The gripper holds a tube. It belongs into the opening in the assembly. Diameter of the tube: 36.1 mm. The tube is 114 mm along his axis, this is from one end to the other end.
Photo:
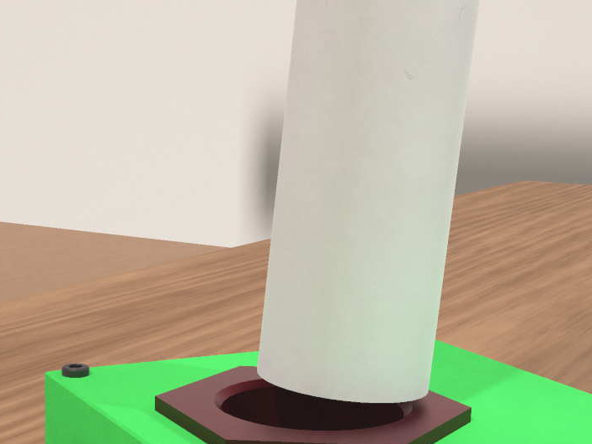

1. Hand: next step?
Tilt the tube's top 4° left, pivoting on its tip. Shift the tube 6.0 mm left and 5.9 mm toward the camera. Then push it straight in.
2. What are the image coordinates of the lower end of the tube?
[342, 379]
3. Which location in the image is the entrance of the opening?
[312, 401]
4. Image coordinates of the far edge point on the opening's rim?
[314, 378]
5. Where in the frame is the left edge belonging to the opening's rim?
[221, 397]
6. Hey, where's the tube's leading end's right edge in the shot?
[427, 389]
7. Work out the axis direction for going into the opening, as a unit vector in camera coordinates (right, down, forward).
[-0.02, 0.98, 0.19]
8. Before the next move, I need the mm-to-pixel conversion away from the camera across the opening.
1.3
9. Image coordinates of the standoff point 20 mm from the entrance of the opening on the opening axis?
[315, 306]
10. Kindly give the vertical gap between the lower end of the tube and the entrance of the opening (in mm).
3.4
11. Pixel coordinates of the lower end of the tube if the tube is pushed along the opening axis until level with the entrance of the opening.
[341, 395]
